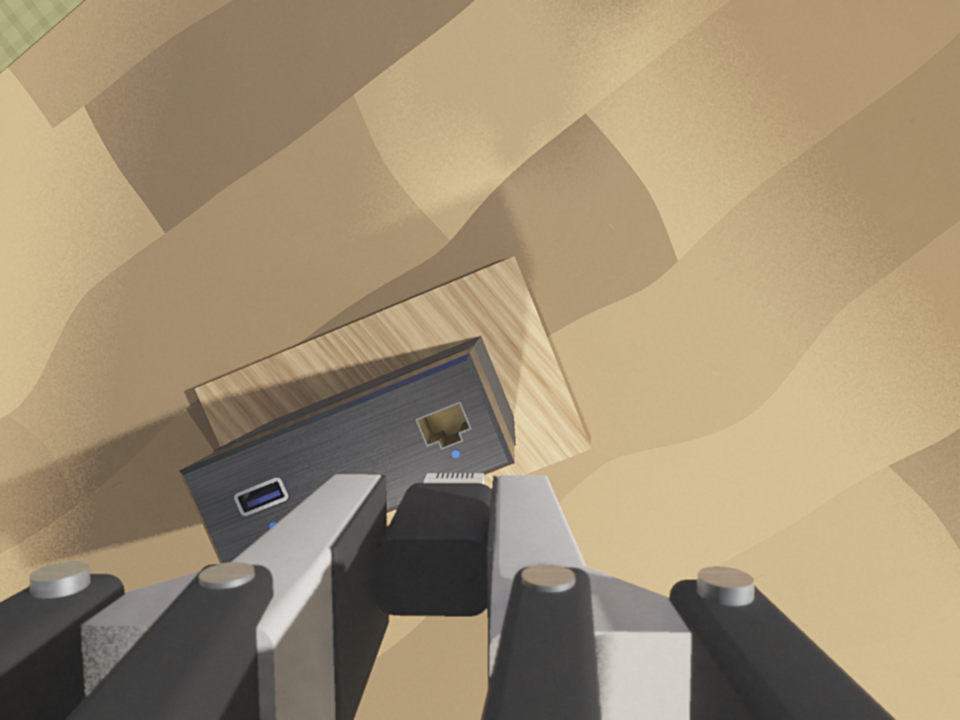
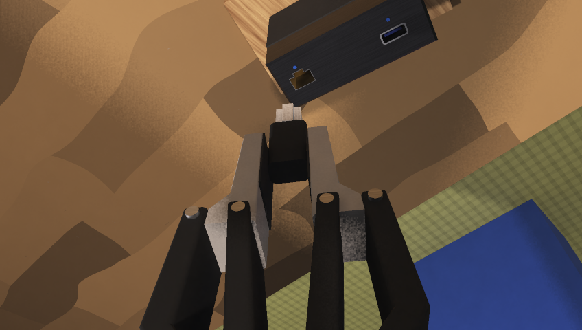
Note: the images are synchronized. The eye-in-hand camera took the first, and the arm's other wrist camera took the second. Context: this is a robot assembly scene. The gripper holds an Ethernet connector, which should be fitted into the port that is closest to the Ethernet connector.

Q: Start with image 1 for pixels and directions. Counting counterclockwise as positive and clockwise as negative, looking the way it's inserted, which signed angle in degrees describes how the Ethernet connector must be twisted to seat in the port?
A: 22°
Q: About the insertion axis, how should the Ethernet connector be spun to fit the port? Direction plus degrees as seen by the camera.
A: CCW 22°
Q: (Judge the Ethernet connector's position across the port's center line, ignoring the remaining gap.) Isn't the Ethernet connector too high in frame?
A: No
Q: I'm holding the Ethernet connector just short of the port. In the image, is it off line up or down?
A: down
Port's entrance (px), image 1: (443, 424)
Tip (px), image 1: (456, 489)
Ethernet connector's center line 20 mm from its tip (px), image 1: (447, 520)
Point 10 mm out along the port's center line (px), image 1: (439, 431)
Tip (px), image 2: (289, 113)
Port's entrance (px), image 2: (302, 79)
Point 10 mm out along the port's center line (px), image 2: (302, 88)
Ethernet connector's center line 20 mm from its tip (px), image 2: (289, 137)
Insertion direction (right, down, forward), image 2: [0.00, -0.61, 0.79]
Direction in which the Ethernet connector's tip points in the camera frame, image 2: [0.00, -0.61, 0.79]
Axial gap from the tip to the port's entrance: 43.5 mm
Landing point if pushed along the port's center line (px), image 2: (289, 72)
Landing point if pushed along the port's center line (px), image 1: (468, 443)
